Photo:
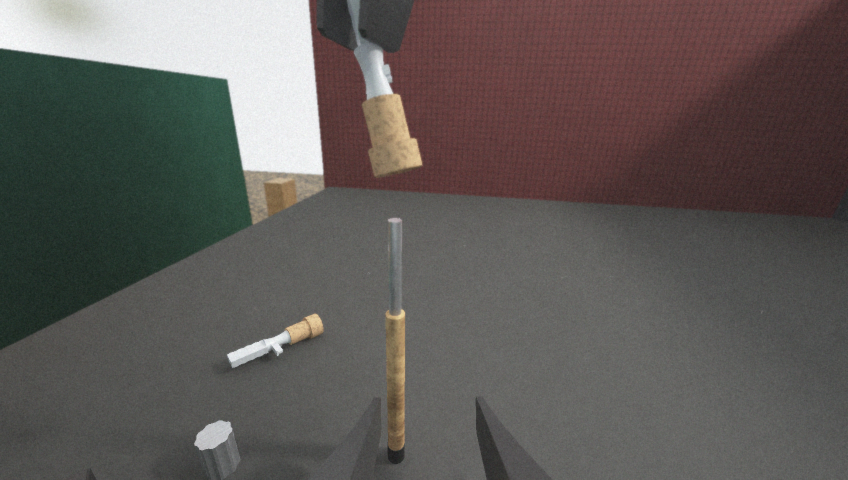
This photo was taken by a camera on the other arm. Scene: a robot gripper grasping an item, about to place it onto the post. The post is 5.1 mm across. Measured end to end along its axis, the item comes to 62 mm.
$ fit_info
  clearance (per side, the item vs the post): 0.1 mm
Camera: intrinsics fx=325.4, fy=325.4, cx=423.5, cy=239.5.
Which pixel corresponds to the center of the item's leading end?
(398, 172)

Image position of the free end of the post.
(394, 220)

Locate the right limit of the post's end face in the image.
(401, 220)

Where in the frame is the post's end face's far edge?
(394, 218)

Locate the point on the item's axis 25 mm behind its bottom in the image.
(379, 96)

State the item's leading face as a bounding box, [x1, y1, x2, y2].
[375, 166, 422, 177]

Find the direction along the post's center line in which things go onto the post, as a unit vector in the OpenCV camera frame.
[-0.03, 0.93, 0.37]

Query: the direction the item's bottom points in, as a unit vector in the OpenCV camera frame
[0.23, 0.96, 0.15]

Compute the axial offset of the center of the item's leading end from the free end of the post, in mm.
18

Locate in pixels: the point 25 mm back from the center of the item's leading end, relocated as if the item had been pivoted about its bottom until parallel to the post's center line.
(398, 90)

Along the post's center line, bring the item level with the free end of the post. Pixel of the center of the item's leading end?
(398, 222)

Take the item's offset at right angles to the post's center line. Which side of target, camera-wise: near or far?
Near.

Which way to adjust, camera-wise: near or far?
Far.

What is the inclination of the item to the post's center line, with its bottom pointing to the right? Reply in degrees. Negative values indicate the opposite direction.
14

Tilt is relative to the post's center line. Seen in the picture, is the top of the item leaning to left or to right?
left

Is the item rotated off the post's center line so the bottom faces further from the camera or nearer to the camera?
Nearer

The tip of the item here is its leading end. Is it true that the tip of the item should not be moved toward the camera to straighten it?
Yes
